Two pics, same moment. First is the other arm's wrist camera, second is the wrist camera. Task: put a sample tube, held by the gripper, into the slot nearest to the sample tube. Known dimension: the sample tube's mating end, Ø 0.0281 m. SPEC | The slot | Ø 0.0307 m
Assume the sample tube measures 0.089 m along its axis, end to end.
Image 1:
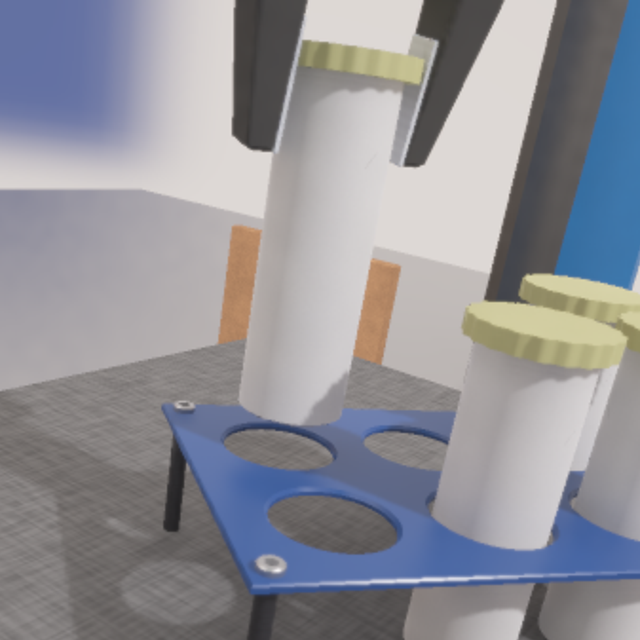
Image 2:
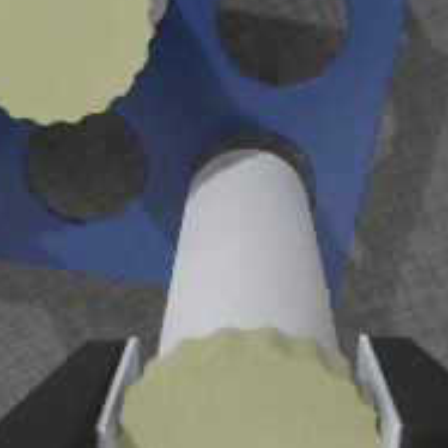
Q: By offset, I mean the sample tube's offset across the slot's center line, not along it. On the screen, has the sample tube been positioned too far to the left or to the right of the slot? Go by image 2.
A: It has been positioned too far to the left.
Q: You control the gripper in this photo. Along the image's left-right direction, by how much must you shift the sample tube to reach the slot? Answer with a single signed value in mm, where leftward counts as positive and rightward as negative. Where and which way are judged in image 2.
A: -1 mm
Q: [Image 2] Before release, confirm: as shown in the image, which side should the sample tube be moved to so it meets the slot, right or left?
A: Right
